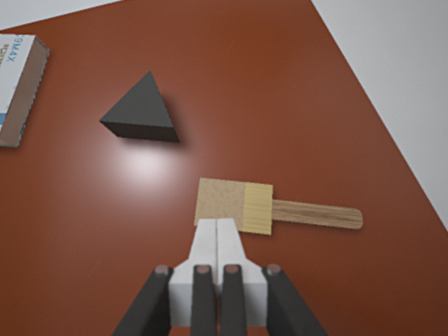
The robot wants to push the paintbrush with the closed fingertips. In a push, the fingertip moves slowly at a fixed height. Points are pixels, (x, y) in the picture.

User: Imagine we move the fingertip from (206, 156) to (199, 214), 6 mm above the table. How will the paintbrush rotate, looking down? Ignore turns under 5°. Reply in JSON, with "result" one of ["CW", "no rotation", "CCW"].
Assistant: {"result": "CCW"}
